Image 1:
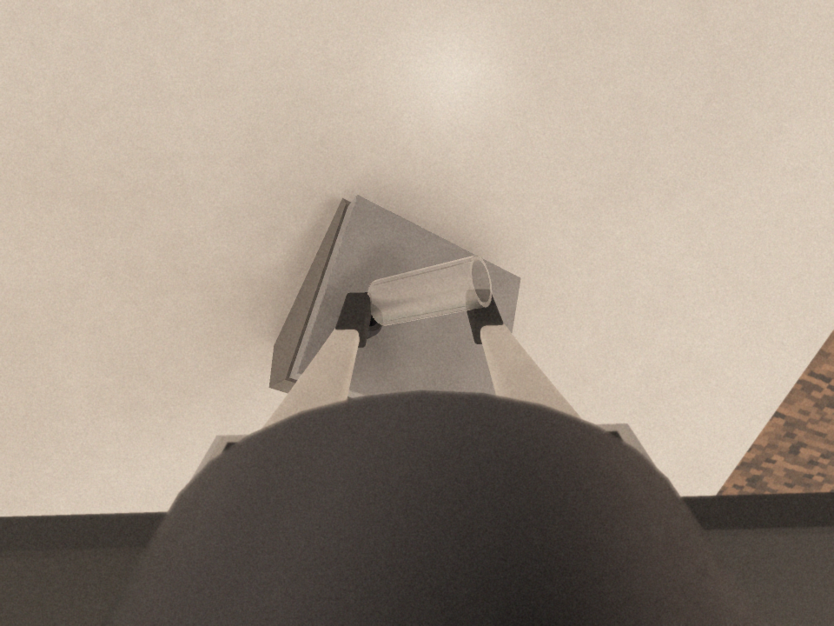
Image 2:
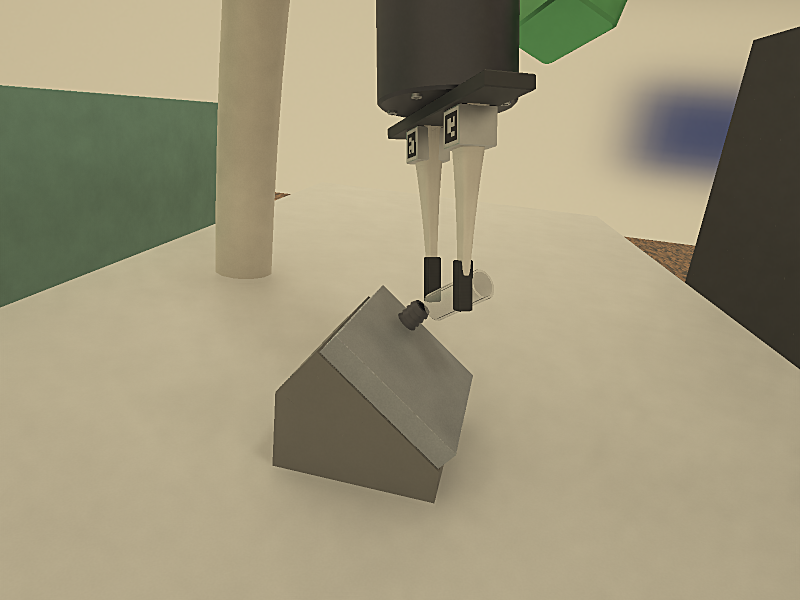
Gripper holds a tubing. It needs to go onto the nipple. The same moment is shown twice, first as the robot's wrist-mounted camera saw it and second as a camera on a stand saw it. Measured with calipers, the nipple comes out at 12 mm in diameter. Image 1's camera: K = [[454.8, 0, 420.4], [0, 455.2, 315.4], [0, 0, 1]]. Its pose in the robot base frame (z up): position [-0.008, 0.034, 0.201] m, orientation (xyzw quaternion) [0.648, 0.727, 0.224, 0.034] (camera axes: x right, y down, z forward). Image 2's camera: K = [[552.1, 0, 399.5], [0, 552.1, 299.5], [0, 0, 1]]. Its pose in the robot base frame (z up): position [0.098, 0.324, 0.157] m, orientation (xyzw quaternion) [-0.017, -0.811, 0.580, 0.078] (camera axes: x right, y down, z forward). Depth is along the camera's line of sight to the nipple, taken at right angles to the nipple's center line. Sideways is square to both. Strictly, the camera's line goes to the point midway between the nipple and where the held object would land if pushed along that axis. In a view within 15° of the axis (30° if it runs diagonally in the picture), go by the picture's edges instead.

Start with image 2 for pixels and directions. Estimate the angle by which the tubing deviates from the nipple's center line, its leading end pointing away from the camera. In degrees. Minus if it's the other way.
+28
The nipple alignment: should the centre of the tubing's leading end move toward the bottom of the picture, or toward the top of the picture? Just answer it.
up
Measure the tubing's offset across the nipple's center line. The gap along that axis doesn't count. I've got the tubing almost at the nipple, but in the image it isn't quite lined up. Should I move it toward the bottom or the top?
top
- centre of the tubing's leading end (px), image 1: [381, 302]
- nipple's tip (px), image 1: [369, 317]
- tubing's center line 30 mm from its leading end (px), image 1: [466, 284]
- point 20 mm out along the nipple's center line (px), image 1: [396, 301]
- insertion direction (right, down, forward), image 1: [-0.47, 0.23, 0.85]
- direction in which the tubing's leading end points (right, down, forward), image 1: [-0.85, 0.16, 0.50]
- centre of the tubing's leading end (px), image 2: [435, 306]
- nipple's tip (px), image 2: [422, 306]
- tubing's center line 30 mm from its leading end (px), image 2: [475, 287]
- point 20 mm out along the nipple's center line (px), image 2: [450, 281]
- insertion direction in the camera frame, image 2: [-0.68, 0.65, 0.35]
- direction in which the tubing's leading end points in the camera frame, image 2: [-0.59, 0.31, 0.75]
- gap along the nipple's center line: 4.9 mm
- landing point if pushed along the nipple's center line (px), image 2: [428, 313]
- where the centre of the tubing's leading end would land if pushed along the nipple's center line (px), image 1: [375, 306]
